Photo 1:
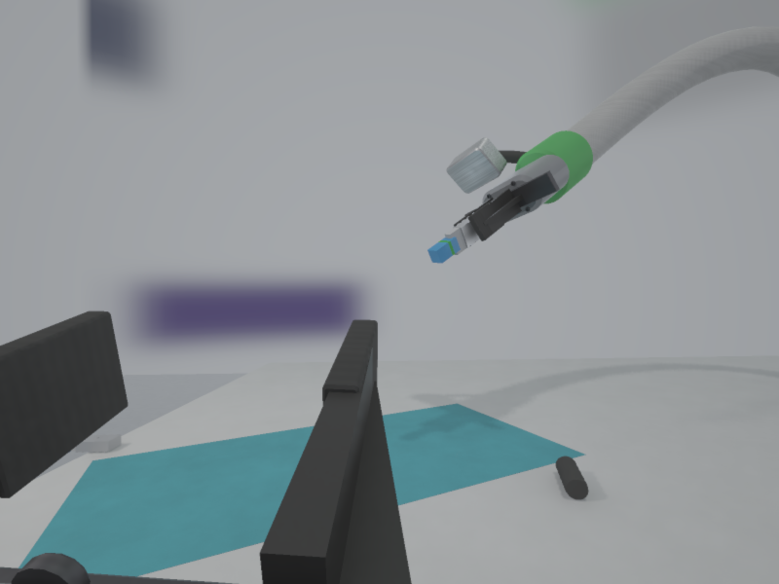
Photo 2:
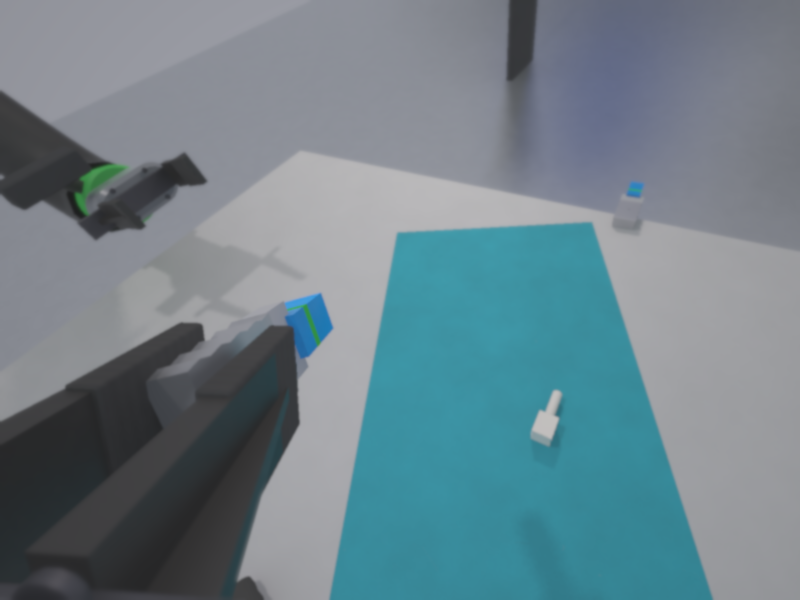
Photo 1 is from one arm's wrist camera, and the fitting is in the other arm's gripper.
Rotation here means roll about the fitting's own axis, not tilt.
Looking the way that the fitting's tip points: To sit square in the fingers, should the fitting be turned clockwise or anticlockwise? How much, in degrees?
17 deg clockwise
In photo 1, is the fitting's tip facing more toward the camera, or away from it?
Toward
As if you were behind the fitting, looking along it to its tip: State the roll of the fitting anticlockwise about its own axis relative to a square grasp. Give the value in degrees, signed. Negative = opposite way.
17
